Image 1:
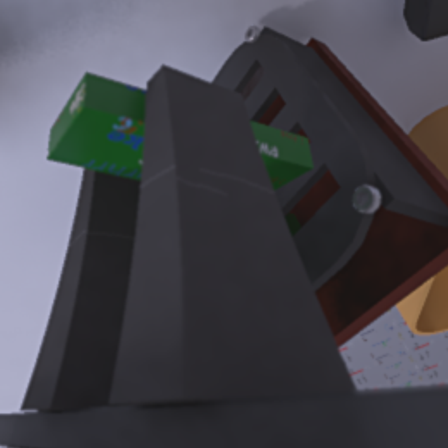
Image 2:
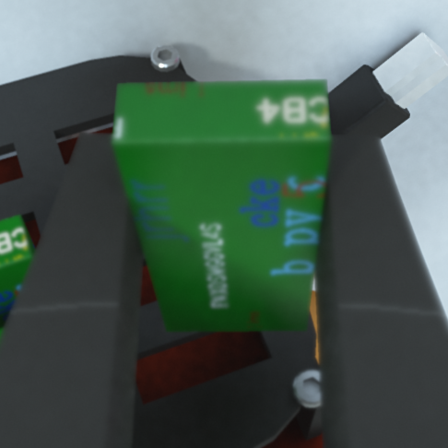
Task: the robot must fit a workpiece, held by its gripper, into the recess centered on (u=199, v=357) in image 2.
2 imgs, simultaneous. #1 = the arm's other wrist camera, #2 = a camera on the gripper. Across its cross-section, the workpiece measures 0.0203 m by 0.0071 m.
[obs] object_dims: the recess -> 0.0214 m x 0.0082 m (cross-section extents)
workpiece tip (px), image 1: x=278, y=173
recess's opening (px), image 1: x=302, y=205
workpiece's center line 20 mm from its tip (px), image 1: x=201, y=153
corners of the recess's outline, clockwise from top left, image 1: x=324, y=162, x=340, y=187, x=282, y=247, x=270, y=221
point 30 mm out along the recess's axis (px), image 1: x=197, y=176
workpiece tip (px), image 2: x=236, y=309
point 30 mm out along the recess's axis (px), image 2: x=193, y=273
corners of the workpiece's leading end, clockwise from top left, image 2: x=168, y=287, x=304, y=286, x=306, y=331, x=166, y=332
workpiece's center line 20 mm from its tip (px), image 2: x=231, y=247
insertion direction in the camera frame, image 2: [0.00, 0.52, 0.85]
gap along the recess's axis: 12 mm
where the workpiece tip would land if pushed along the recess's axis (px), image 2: x=235, y=339
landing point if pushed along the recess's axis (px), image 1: x=318, y=185
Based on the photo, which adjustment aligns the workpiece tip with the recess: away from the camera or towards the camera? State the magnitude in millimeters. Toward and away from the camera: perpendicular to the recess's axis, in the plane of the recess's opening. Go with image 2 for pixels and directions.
towards, 3 mm
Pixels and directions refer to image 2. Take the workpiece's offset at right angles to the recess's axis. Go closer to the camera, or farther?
Closer.
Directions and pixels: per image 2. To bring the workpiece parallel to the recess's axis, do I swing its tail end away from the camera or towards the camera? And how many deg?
away, 1 deg
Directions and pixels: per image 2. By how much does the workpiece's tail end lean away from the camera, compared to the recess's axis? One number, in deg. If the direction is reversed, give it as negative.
-1
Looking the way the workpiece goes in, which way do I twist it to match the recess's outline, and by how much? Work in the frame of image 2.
Counterclockwise, 21°
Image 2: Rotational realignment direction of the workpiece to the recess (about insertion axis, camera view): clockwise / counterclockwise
counterclockwise
